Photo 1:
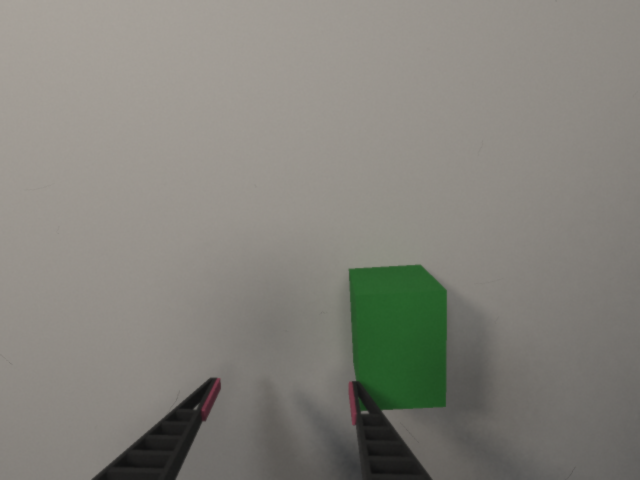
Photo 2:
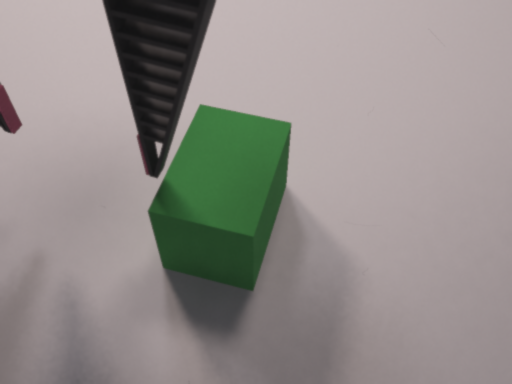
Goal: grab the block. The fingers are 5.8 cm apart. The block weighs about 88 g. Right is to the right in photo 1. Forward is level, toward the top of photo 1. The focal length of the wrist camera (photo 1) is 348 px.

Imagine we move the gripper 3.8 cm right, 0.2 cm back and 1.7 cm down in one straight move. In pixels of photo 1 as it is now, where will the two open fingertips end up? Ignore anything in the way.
[306, 366] and [421, 369]

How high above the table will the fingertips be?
2.8 cm

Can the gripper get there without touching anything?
No
